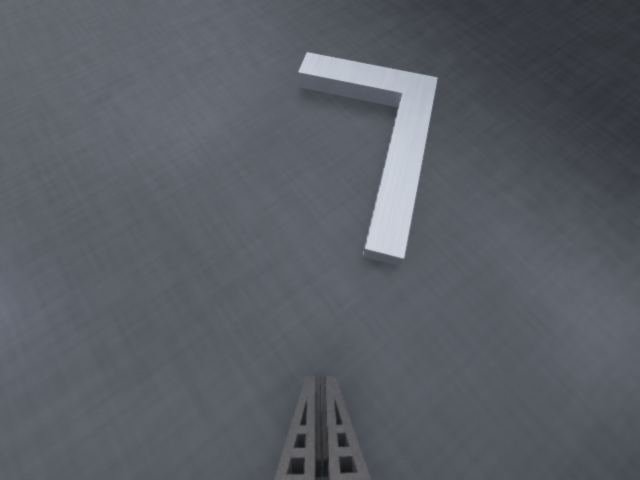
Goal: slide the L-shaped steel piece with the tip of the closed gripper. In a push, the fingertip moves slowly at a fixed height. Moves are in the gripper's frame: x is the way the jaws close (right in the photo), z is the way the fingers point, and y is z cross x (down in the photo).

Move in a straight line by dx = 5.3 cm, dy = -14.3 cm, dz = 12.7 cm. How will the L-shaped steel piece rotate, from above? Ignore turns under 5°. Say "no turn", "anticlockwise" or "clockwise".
no turn

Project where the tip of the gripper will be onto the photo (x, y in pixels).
[395, 60]
